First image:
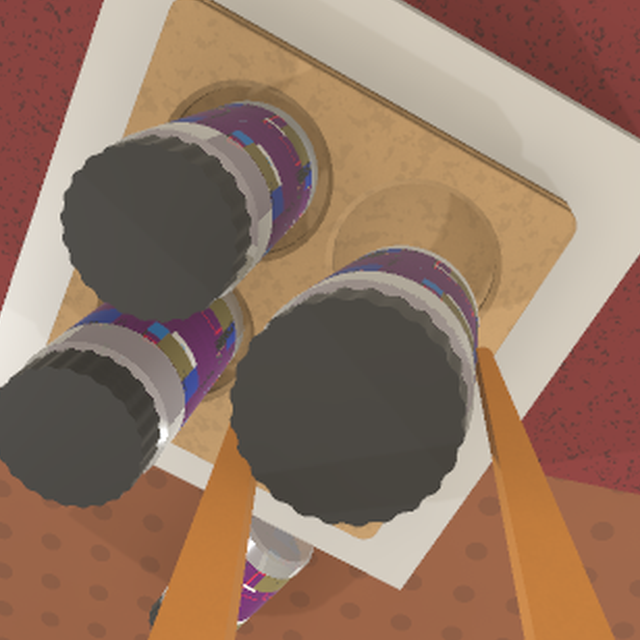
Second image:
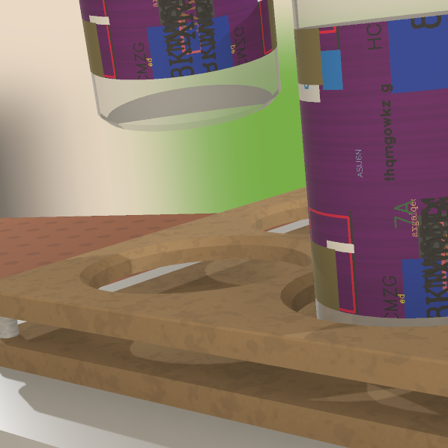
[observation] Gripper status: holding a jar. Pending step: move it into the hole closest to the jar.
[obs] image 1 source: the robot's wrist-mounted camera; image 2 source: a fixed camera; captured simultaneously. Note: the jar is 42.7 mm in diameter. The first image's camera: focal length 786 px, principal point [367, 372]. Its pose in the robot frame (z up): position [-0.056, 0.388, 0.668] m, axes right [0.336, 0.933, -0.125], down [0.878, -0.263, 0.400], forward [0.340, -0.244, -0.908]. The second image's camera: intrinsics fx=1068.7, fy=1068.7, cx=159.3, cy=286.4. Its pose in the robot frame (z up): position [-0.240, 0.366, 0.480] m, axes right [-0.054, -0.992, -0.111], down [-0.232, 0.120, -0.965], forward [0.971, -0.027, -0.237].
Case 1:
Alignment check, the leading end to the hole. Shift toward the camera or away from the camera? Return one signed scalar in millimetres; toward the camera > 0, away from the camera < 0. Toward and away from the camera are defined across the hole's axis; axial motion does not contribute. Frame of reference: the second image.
5.2
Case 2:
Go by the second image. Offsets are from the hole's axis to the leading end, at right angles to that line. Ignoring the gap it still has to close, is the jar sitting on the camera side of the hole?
No
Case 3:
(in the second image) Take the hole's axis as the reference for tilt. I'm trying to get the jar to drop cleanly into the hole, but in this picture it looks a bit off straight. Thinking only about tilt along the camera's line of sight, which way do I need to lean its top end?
Away from the camera
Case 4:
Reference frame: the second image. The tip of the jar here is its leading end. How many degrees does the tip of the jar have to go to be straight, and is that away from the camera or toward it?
9.8°, toward the camera
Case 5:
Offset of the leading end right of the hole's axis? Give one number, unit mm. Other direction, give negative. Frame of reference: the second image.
1.6
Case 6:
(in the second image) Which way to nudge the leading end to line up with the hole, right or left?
Left
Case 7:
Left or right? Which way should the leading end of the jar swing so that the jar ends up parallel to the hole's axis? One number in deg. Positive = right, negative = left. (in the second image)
-1.4
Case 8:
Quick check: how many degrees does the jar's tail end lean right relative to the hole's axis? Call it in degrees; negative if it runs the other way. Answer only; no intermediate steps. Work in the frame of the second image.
-1.4
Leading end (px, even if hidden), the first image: [401, 321]
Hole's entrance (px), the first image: [412, 267]
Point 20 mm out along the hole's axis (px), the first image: [407, 286]
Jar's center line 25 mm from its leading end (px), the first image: [391, 339]
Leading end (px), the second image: [189, 106]
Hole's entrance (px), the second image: [198, 261]
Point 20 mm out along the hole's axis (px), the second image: [190, 177]
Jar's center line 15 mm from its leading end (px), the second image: [181, 41]
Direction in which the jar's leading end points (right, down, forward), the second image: [0.14, 0.91, 0.40]
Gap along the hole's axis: 35.7 mm
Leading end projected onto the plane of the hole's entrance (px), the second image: [205, 256]
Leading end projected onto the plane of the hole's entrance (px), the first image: [411, 283]
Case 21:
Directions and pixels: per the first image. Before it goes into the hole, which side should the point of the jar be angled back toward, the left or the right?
It should be angled back toward the left.
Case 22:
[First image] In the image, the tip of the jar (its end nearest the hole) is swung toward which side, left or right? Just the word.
right
